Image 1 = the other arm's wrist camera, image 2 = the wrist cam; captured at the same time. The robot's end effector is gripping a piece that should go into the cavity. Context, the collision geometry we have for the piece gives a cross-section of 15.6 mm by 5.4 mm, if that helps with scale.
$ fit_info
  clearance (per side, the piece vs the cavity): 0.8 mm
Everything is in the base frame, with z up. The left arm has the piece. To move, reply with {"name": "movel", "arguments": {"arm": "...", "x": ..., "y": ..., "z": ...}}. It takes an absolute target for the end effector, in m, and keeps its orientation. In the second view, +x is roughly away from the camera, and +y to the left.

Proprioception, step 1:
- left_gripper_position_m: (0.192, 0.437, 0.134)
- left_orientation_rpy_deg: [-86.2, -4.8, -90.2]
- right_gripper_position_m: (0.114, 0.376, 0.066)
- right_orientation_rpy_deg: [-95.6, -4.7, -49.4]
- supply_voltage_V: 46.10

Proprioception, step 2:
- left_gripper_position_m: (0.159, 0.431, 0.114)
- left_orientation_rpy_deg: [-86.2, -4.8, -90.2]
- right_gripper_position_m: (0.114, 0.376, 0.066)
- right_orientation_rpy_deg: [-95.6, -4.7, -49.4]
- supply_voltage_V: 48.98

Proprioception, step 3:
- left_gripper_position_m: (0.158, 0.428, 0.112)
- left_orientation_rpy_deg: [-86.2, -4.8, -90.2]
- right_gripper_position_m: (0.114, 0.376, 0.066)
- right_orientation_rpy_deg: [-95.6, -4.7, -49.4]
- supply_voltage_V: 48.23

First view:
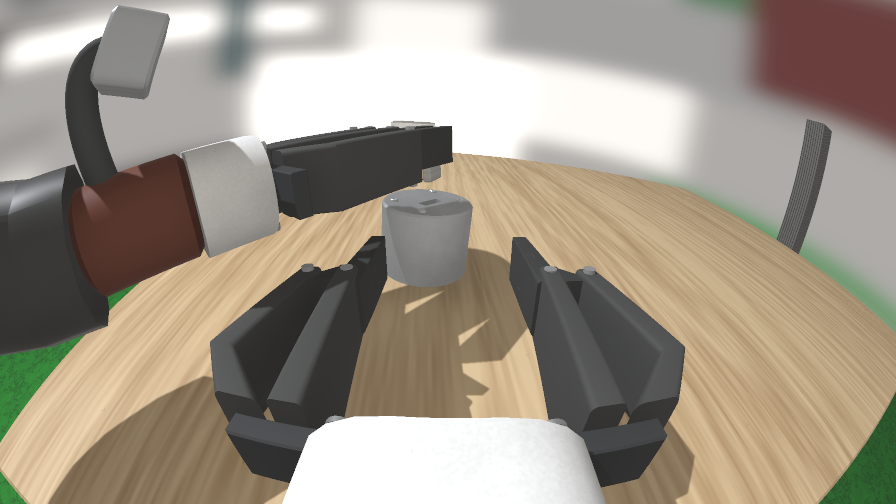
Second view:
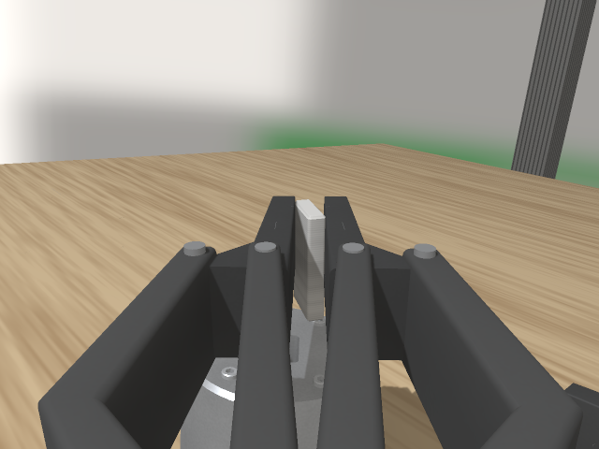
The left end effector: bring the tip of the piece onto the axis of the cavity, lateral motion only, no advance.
{"name": "movel", "arguments": {"arm": "left", "x": 0.164, "y": 0.433, "z": 0.112}}
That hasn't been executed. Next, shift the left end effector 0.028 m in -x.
{"name": "movel", "arguments": {"arm": "left", "x": 0.130, "y": 0.428, "z": 0.112}}
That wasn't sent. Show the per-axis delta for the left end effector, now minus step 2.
(-0.001, -0.003, -0.002)
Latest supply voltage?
48.23 V
